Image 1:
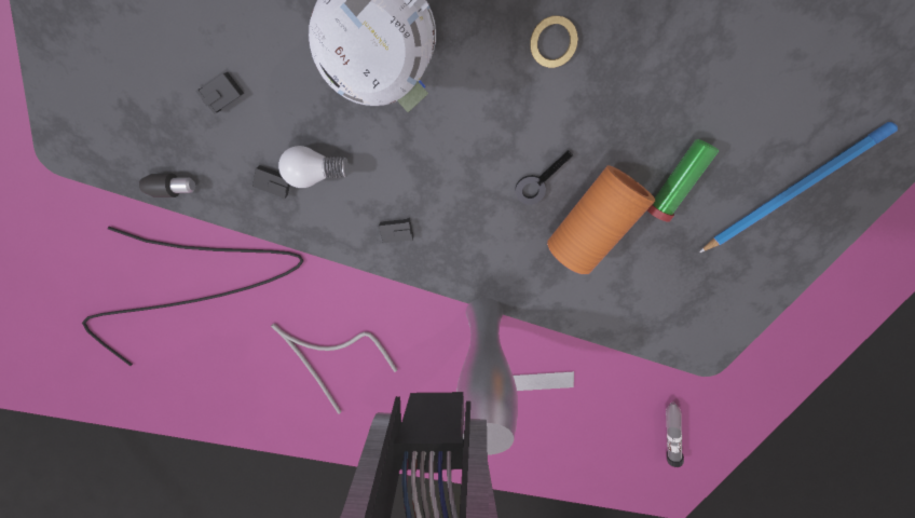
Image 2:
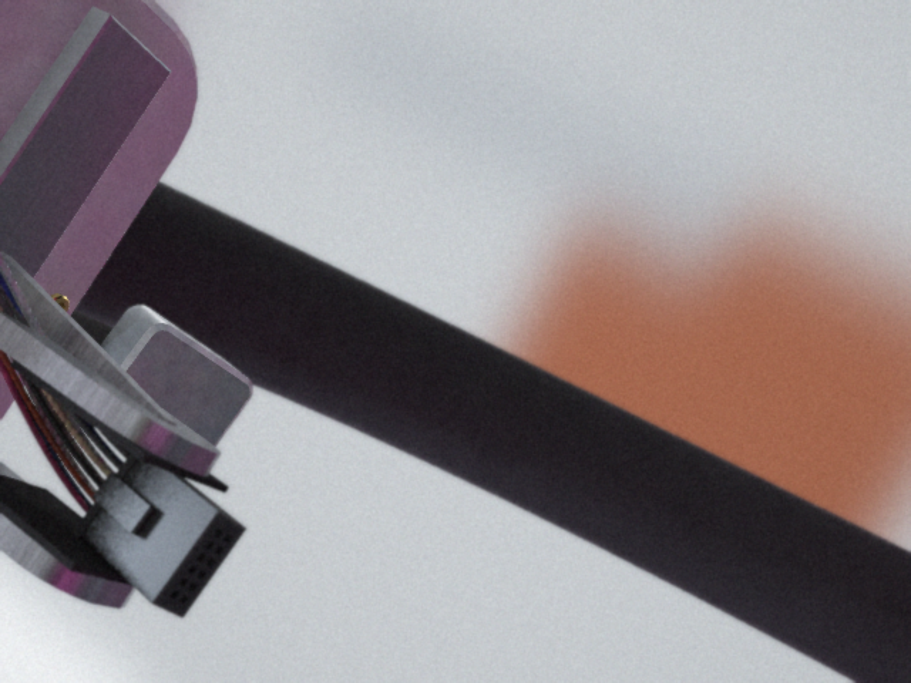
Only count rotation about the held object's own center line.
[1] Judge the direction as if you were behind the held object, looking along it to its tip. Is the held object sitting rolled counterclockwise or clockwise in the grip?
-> counterclockwise
